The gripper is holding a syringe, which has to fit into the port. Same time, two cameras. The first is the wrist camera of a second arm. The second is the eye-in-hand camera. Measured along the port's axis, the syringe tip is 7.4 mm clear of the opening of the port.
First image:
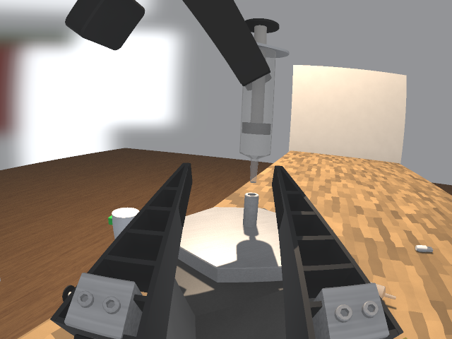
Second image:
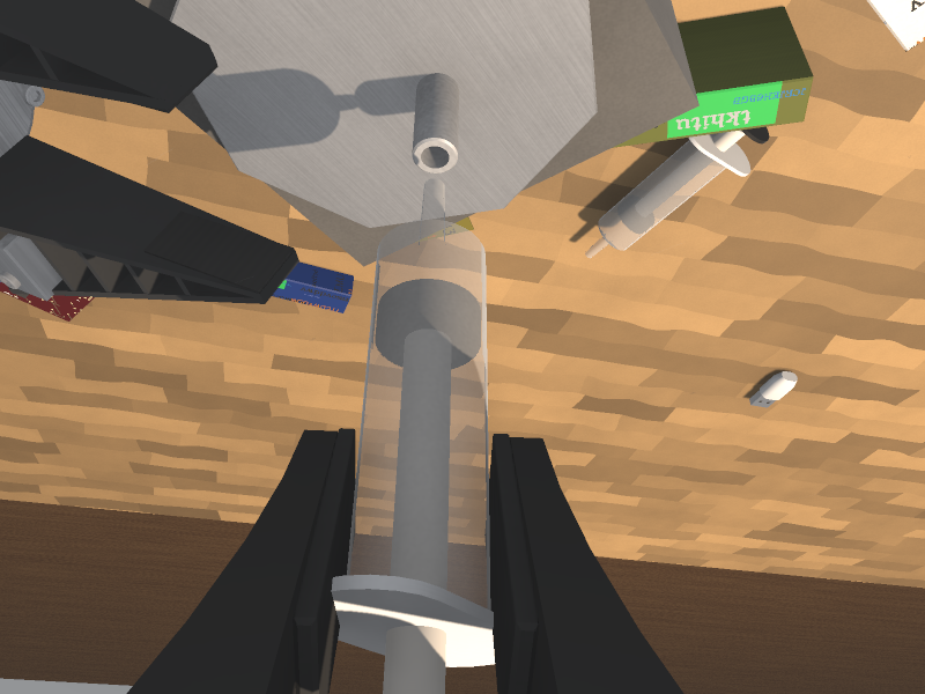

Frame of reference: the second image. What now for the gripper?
It's lined up and straight, so push it straight in.
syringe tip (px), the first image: [253, 182]
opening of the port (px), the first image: [251, 194]
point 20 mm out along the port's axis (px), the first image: [254, 161]
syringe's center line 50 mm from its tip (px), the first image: [258, 96]
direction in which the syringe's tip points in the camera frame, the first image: [-0.04, 0.98, 0.20]
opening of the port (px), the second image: [435, 157]
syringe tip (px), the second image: [434, 186]
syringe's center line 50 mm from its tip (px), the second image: [424, 431]
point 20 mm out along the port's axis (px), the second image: [431, 236]
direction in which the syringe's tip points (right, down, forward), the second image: [0.01, -0.82, 0.58]
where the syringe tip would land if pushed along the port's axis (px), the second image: [435, 158]
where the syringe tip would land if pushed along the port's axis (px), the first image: [252, 194]
